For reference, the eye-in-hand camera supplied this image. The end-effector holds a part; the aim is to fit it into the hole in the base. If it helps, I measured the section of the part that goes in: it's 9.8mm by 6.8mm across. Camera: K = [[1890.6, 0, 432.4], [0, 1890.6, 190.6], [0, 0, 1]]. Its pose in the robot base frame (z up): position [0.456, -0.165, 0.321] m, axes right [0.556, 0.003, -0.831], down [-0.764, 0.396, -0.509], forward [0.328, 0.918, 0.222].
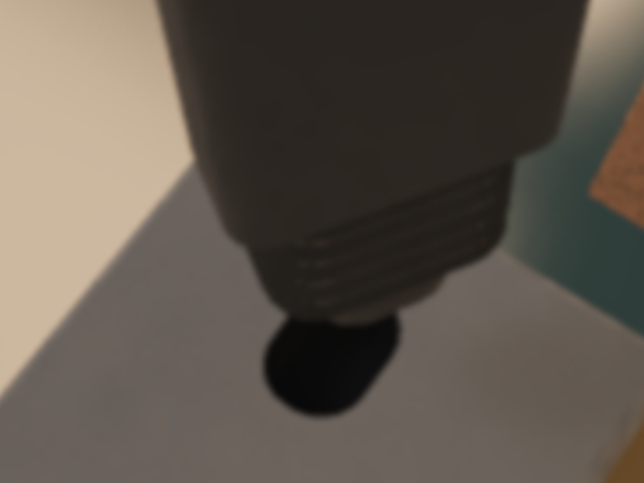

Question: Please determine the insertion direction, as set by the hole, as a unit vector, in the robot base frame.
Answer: [-0.06, 1.00, 0.00]
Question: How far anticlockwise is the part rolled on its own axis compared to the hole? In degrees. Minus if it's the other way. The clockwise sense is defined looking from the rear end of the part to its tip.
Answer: -33
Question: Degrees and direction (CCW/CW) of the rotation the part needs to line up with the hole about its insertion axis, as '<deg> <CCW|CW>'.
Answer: 33 CCW
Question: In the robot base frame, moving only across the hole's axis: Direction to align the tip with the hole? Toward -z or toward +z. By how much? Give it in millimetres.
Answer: +z, 2.7 mm
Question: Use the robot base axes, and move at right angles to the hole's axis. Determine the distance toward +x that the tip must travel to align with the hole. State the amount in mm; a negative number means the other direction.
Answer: -1.5
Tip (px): (375, 274)
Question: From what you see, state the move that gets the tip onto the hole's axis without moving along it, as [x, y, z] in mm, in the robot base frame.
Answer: [-1.5, -0.1, 2.7]
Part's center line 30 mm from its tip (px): (376, 40)
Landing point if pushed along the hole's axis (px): (375, 351)
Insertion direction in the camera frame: [-0.03, 0.44, 0.90]
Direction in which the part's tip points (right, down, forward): [-0.03, 0.44, 0.90]
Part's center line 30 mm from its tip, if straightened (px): (376, 40)
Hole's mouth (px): (332, 347)
